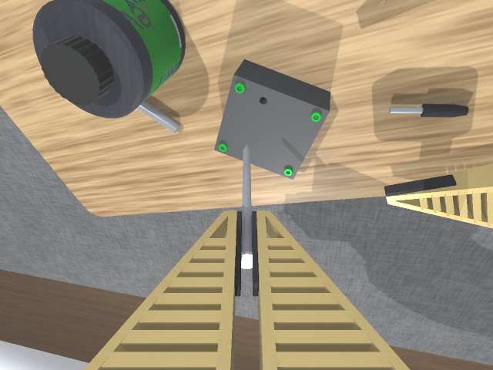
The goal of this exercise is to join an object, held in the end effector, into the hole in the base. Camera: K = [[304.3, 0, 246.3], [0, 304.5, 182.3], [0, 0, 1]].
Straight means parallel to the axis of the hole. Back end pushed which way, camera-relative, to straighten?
Away from the camera.

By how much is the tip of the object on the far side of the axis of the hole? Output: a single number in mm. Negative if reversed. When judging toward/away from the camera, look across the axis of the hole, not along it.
+1

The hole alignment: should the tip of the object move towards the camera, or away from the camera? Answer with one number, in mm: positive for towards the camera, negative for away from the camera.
+1

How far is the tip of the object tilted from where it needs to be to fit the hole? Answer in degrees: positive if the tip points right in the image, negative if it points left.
-12°

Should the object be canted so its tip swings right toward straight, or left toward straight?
Right

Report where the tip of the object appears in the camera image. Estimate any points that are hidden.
(246, 144)

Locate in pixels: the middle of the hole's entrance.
(263, 100)

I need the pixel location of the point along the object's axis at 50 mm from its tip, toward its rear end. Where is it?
(246, 226)

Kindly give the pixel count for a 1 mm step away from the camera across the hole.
1.6

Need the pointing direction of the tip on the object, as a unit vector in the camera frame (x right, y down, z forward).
[0.00, -0.64, 0.77]

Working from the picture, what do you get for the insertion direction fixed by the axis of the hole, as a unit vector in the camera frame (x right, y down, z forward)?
[0.22, -0.63, 0.74]

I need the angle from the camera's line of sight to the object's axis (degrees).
33 degrees

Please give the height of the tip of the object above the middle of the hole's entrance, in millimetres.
44 mm

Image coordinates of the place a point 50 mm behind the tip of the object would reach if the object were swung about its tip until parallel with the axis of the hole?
(214, 224)

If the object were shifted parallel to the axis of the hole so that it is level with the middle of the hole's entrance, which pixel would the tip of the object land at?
(264, 102)
